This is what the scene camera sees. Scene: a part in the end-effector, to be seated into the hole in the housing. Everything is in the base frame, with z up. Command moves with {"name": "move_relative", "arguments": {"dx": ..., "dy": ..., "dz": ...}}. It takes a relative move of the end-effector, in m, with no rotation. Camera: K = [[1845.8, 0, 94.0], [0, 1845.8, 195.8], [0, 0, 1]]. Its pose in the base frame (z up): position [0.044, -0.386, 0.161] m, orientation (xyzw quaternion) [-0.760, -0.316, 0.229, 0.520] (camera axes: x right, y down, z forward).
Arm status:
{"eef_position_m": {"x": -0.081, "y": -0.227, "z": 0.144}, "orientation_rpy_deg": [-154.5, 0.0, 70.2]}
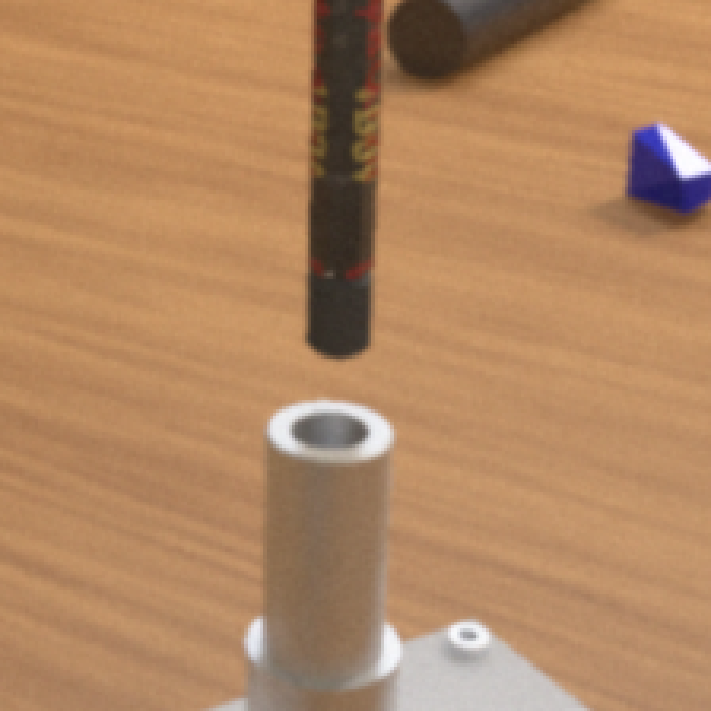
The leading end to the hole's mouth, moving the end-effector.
{"name": "move_relative", "arguments": {"dx": 0.000, "dy": -0.002, "dz": -0.010}}
